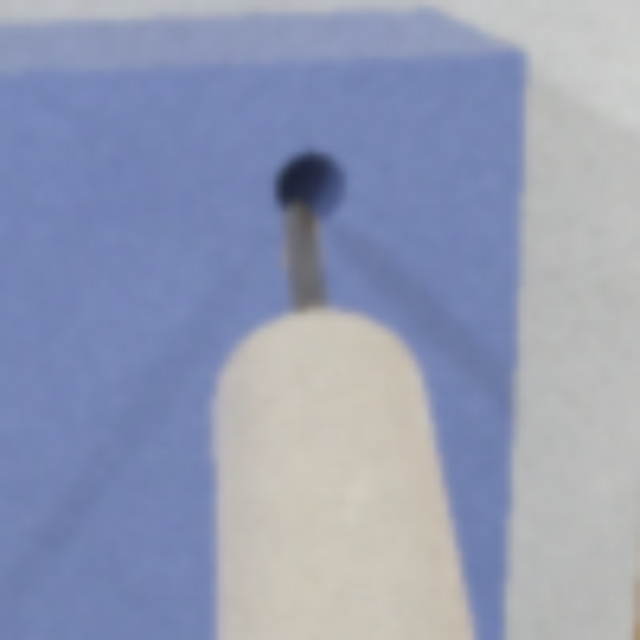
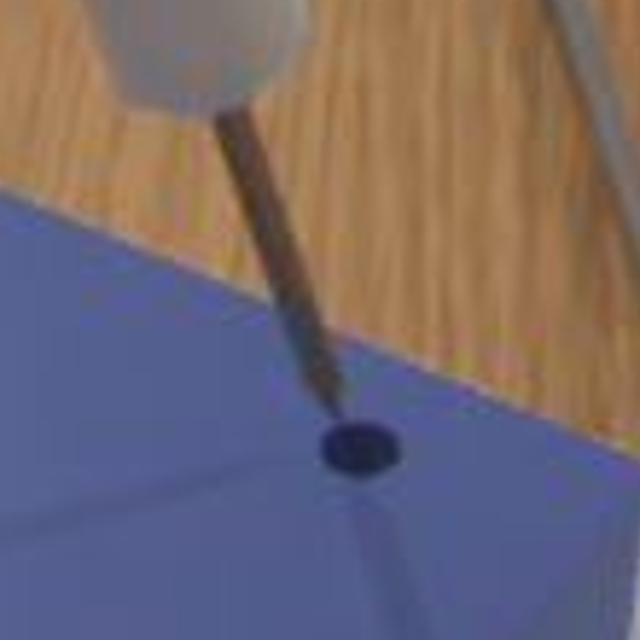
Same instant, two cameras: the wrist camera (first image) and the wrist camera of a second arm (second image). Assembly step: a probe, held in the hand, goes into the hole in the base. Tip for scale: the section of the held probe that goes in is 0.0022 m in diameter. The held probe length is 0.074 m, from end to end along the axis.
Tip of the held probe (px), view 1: x=298, y=201
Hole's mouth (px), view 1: x=310, y=187
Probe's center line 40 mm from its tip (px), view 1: x=334, y=544
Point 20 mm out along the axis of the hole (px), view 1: x=412, y=272
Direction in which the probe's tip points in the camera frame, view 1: [0.00, -0.25, 0.97]
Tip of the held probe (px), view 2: x=337, y=421
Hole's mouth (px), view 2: x=359, y=448
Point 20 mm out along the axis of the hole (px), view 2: x=371, y=164
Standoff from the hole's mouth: 2 mm
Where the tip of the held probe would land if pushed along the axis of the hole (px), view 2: x=336, y=444
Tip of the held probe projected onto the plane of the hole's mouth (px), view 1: x=290, y=194

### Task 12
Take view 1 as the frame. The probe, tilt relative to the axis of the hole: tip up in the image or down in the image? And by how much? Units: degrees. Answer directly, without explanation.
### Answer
Up, 9°

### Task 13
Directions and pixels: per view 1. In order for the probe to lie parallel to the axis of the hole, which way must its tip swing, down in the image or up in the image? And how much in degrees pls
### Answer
Down, 9°

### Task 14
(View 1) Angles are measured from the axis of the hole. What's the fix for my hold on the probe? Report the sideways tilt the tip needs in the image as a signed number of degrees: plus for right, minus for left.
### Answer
-13°

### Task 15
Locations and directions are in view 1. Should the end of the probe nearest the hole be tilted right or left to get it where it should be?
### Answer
left

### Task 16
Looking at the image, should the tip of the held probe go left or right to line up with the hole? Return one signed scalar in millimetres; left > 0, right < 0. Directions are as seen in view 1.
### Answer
-1
